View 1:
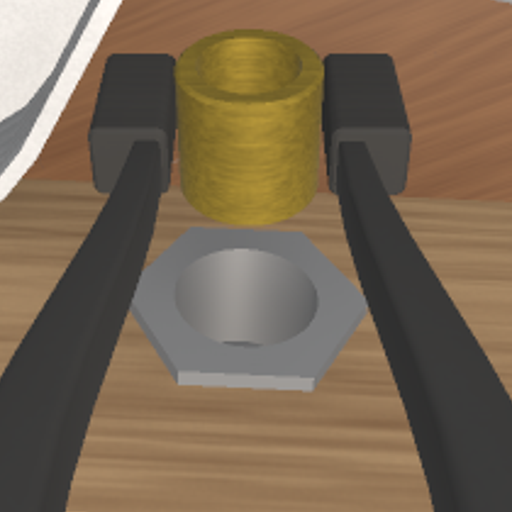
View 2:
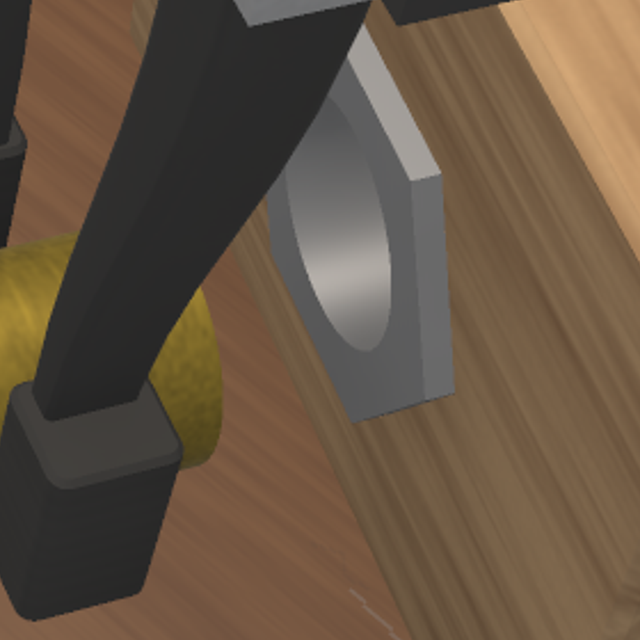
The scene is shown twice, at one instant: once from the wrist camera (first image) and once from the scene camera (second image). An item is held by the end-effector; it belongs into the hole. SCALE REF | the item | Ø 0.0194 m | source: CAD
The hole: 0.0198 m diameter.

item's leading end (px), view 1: (248, 179)
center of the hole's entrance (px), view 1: (246, 294)
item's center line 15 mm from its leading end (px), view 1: (248, 90)
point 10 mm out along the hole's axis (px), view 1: (250, 236)
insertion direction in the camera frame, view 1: [-0.04, 0.87, 0.49]
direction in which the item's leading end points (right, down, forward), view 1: [0.02, 0.83, 0.56]
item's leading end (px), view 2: (166, 341)
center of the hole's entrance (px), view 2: (336, 220)
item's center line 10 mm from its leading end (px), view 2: (44, 371)
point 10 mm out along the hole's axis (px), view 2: (208, 250)
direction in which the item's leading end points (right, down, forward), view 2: [0.94, -0.23, 0.24]
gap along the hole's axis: 12.4 mm
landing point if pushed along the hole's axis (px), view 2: (320, 303)
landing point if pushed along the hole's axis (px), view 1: (244, 248)
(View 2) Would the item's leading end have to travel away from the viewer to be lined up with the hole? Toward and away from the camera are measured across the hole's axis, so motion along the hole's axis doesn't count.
no
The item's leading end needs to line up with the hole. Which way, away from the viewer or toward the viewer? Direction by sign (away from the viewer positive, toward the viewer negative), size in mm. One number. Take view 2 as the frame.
-8.1
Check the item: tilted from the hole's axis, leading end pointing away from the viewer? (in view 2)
yes
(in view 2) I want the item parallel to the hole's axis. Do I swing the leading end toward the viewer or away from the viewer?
toward
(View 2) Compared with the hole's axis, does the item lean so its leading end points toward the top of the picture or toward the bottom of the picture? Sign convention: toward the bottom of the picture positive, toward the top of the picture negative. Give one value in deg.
0
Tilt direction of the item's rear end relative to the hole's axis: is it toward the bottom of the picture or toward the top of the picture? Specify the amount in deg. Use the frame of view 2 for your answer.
0°
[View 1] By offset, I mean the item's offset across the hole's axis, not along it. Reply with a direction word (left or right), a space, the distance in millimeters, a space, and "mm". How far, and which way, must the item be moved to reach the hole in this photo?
right 0.7 mm
